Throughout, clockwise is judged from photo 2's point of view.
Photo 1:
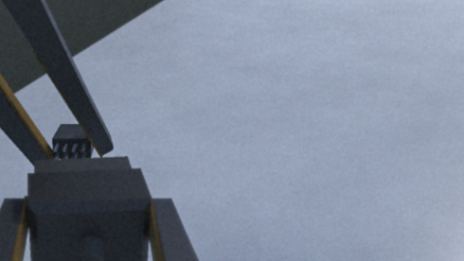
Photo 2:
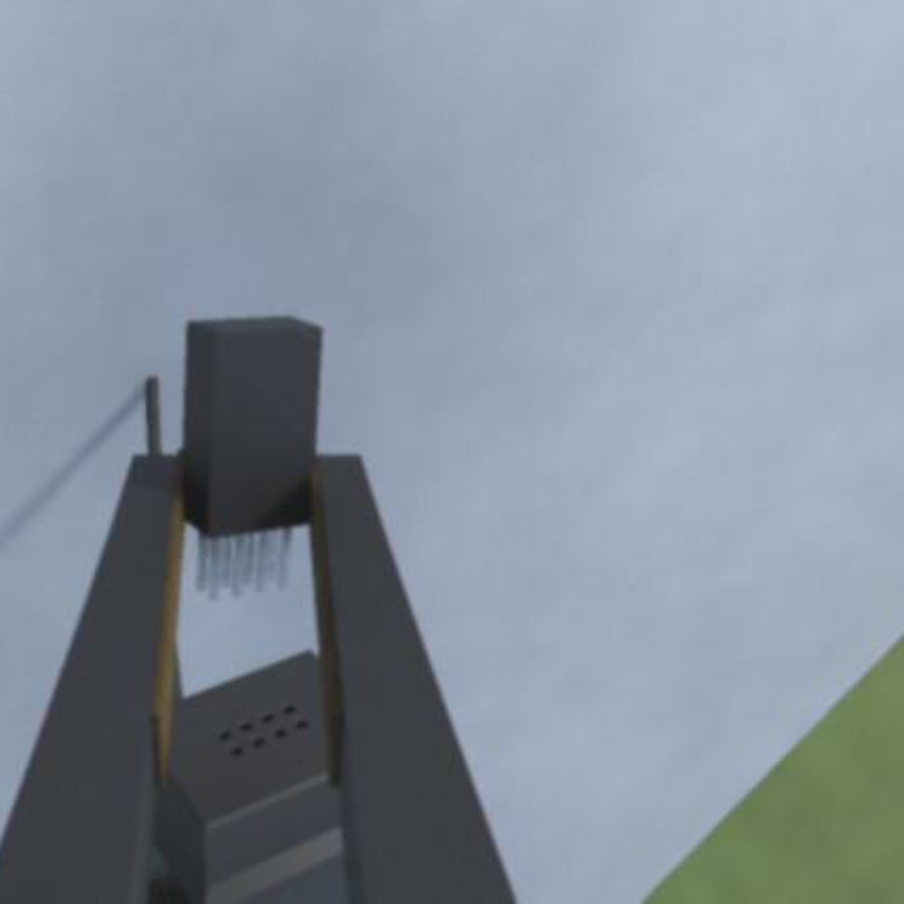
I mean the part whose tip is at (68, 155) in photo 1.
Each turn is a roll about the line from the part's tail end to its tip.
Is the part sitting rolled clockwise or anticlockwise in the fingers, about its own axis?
Anticlockwise
